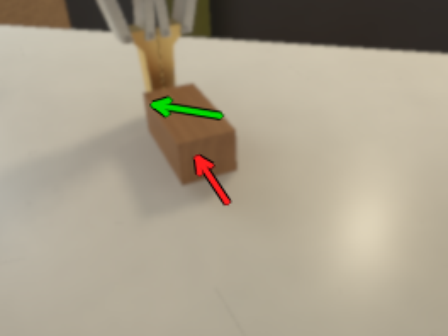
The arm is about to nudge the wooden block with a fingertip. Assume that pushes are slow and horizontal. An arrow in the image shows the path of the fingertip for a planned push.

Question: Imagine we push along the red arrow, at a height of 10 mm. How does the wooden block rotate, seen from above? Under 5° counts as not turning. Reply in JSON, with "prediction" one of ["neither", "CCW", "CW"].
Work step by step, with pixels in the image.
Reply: The push goes from [226, 202] to [197, 158].
In the image, it goes mostly up.
The center of mass is at [188, 130]. Projected to the push's height, it's at [188, 136].
The push's line passes through the center of mass.
Pushing up, through the center of mass, slides it with almost no turn.
Answer: {"prediction": "neither"}
